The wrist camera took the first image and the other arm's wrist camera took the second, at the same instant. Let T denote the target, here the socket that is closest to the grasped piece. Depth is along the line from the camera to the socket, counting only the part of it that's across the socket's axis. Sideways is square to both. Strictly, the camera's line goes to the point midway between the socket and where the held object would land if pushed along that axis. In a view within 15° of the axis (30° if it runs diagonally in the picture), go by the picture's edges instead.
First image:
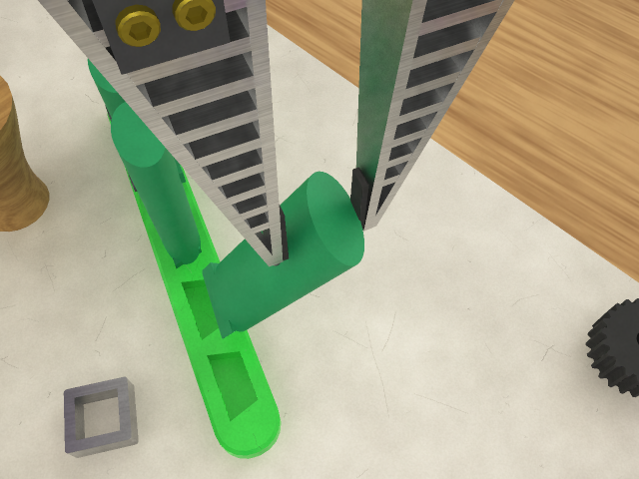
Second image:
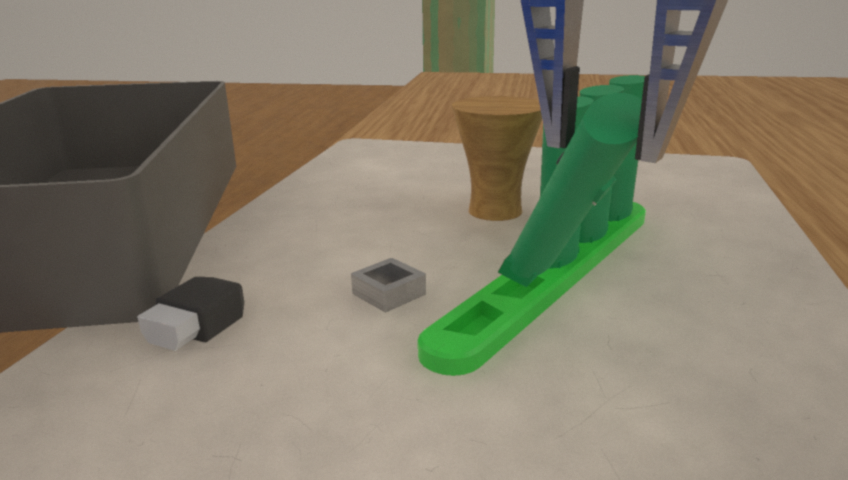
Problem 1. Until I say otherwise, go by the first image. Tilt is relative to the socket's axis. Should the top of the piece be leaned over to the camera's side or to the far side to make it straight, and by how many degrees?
To the far side, 15.6 degrees.

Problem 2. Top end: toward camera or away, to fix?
away

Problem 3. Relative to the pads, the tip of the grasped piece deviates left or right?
left

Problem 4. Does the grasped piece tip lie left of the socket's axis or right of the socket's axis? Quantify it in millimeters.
right, 7 mm

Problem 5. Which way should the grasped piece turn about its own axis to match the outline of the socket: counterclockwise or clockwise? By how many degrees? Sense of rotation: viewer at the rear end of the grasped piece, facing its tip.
0.0°

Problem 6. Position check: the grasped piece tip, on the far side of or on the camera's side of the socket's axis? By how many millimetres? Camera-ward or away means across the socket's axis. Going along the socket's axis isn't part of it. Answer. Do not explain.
camera's side, 9 mm

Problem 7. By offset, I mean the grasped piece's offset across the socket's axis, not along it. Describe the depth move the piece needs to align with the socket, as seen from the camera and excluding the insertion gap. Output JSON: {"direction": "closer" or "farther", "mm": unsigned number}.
{"direction": "farther", "mm": 9}

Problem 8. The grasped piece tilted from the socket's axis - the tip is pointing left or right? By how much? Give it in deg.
left, 28.0°

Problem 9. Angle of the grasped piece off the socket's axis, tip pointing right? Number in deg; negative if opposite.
-28.0

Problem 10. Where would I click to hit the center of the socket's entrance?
(205, 305)

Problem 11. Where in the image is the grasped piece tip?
(225, 302)

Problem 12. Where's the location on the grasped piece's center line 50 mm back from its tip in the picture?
(288, 253)

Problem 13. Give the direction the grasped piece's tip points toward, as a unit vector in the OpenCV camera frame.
[-0.53, 0.39, 0.76]

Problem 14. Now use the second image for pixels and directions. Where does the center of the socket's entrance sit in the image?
(520, 285)

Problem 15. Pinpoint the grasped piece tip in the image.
(527, 264)

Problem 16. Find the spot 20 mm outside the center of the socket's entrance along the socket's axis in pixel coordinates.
(522, 241)

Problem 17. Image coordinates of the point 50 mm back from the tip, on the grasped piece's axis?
(579, 179)

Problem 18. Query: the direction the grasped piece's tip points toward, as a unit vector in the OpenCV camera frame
[-0.22, 0.60, 0.77]

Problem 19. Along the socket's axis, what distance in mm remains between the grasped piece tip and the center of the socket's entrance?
15 mm

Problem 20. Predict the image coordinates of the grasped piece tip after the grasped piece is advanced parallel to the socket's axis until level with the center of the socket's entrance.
(526, 298)

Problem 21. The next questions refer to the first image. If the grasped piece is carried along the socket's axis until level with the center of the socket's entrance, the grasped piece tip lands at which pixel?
(230, 317)

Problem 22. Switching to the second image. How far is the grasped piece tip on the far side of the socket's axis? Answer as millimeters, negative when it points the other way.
-12

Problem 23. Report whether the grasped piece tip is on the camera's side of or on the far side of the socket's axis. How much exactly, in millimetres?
camera's side, 12 mm
